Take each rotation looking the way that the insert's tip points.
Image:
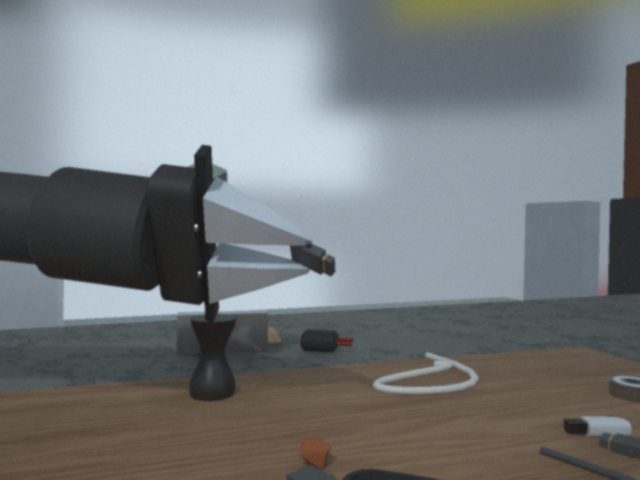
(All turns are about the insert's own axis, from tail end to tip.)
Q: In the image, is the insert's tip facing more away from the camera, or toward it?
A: toward
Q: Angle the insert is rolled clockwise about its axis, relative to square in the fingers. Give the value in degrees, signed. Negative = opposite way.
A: 14
